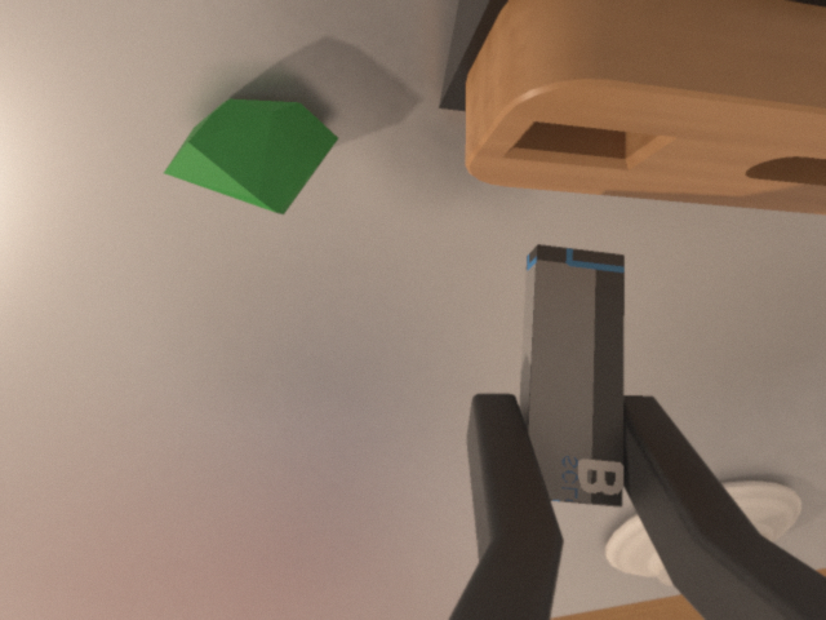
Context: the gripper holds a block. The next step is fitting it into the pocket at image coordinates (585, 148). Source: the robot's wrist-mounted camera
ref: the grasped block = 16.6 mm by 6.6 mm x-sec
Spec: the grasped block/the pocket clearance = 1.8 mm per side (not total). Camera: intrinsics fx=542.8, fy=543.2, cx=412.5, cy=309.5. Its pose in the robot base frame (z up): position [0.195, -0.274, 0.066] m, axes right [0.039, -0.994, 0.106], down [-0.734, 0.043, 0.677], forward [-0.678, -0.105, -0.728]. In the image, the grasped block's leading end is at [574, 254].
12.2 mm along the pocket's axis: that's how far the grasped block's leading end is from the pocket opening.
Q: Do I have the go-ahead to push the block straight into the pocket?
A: Not yet. Tilt the block's back end 3° right and 6° to the far side, pivoting on its tip. Twist it 6° clockwise, as seen from its back end. Shift the block 2 mm right and 20 mm to the near side. Then slide it straight in.
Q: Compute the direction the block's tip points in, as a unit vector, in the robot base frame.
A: [0.56, -0.16, -0.81]
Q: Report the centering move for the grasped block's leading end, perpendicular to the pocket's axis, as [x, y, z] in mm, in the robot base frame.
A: [15.4, 5.8, 12.2]
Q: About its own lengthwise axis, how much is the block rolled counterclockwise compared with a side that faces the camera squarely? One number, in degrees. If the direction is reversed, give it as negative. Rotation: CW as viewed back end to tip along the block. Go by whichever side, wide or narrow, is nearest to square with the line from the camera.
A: -20
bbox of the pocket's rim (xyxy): [512, 126, 664, 166]
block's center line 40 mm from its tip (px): [568, 471]
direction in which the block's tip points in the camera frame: [0.10, -0.97, 0.23]
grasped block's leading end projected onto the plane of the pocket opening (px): [573, 193]
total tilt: 7°
